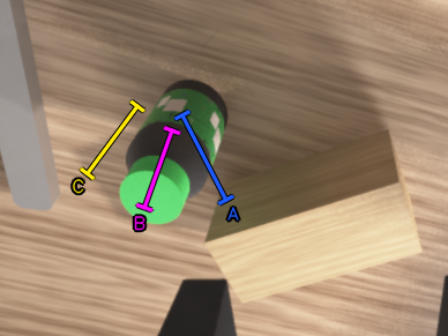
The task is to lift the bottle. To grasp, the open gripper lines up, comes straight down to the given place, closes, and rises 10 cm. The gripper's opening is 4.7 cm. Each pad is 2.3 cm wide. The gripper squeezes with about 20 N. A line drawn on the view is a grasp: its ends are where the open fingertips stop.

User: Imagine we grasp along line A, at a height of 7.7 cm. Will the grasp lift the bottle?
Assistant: No.
